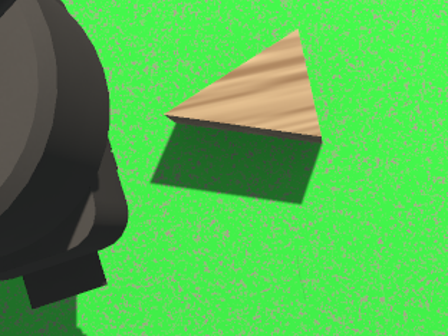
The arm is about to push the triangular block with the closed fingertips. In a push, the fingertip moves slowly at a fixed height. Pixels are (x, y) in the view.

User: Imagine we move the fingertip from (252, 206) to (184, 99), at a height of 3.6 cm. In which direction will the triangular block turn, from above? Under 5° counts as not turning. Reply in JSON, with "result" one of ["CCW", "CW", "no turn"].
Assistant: {"result": "CW"}
